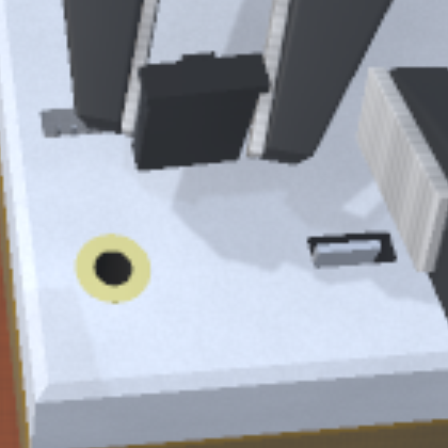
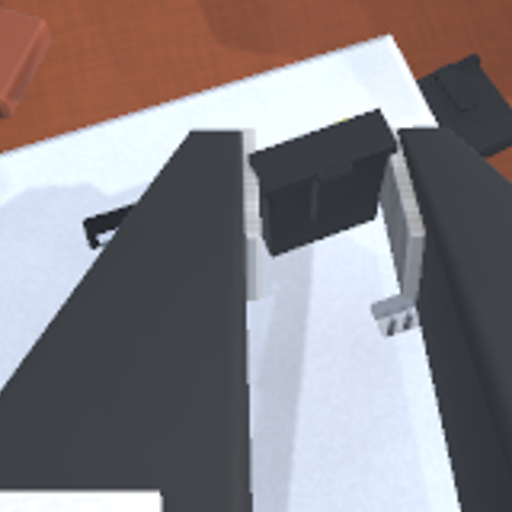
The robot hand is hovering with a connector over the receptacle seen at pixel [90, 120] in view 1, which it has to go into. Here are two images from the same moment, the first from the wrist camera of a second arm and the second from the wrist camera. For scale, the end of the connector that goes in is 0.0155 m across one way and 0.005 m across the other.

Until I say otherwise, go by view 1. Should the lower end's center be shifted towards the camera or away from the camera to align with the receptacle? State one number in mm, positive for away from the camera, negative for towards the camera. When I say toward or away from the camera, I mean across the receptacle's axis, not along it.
+8.5
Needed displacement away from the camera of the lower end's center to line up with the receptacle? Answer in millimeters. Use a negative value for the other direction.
+8.5
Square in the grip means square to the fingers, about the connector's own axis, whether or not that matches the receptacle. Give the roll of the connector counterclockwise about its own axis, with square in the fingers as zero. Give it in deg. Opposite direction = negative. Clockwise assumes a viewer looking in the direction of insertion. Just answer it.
+20
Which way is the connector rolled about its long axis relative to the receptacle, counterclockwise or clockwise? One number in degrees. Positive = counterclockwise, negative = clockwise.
+2
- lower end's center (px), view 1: (184, 152)
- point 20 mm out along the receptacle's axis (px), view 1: (99, 47)
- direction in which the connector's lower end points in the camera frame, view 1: [0.01, 0.54, 0.84]
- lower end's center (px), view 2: (317, 223)
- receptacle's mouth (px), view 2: (428, 303)
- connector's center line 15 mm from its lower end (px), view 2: (321, 171)
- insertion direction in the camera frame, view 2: [0.06, 0.47, 0.88]
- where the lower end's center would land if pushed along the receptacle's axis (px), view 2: (315, 251)
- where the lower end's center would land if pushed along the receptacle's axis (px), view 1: (177, 183)
